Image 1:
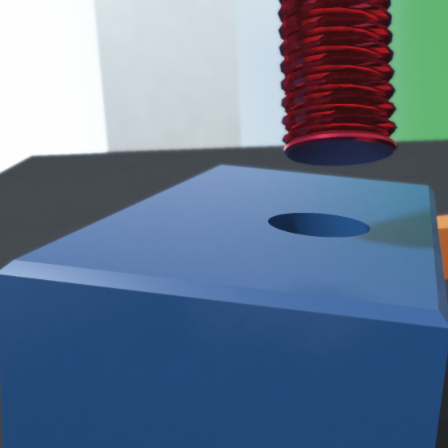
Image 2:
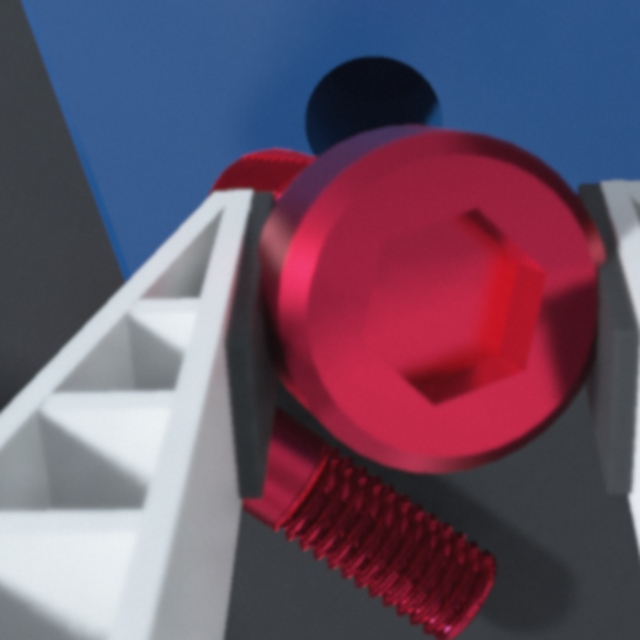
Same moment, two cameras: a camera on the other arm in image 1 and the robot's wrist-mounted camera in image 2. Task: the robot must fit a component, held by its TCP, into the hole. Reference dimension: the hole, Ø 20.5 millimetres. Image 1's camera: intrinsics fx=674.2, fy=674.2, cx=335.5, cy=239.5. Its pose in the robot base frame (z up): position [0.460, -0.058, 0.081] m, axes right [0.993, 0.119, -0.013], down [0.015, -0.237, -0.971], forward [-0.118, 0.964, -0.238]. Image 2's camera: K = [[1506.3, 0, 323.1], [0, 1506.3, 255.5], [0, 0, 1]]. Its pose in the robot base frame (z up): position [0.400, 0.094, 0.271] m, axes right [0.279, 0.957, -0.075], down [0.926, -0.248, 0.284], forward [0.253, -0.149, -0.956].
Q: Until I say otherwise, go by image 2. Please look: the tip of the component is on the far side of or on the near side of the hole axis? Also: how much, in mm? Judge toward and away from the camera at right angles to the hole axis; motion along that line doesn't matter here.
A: 11 mm to the far side
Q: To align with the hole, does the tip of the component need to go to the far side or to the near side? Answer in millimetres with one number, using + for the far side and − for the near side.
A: -11
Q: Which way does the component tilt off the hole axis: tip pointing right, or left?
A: left
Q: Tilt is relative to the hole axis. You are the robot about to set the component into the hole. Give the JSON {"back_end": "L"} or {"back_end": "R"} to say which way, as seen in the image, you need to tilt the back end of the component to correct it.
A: {"back_end": "L"}
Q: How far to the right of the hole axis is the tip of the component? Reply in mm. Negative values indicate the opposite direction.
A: -13
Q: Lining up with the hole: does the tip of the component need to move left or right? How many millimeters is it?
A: 13 mm right
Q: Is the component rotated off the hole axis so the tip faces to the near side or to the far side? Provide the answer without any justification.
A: far side
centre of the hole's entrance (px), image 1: (319, 224)
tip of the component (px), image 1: (340, 154)
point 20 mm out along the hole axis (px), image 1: (327, 123)
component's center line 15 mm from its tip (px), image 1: (337, 68)
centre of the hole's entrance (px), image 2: (373, 123)
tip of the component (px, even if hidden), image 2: (271, 217)
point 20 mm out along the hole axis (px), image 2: (371, 166)
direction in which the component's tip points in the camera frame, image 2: [-0.23, -0.12, 0.96]
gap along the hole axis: 16 mm
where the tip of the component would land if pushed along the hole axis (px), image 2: (280, 179)
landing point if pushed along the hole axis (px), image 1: (332, 246)
